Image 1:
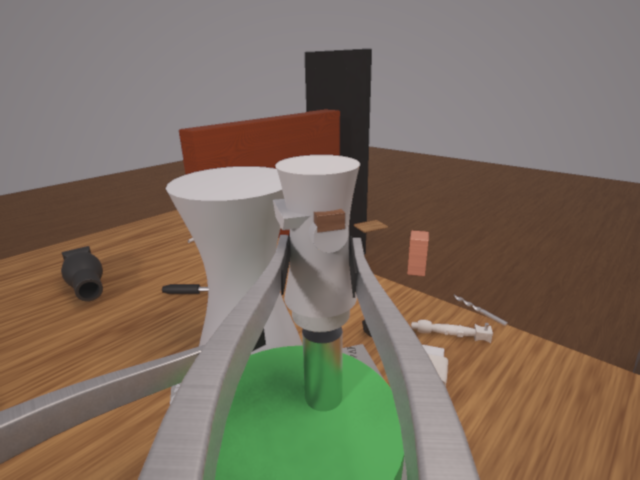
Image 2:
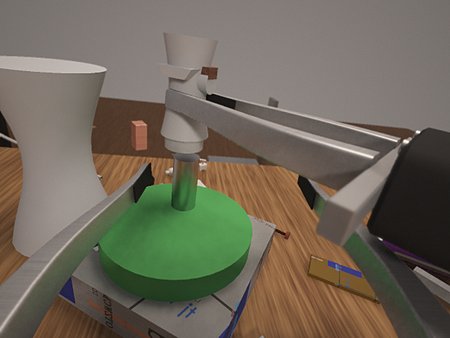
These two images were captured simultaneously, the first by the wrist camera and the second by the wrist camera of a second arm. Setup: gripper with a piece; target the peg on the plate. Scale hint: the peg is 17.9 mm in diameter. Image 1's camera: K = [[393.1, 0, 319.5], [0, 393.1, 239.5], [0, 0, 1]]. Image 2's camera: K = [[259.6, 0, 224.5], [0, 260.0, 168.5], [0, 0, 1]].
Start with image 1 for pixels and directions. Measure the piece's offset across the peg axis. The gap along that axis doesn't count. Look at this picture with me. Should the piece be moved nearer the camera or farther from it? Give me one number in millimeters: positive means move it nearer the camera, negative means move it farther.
+3.0 mm
